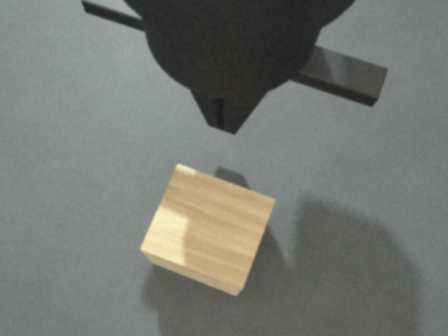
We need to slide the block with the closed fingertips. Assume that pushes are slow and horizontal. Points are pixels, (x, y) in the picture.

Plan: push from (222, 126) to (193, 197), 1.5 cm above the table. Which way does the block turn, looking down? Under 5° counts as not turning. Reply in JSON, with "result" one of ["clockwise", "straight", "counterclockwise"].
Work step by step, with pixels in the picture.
In the picture, it goes mostly down.
The center of mass is at (208, 233).
The push's line passes left of the center of mass.
Pushing down, left of the center of mass, turns it counterclockwise.
Answer: {"result": "counterclockwise"}
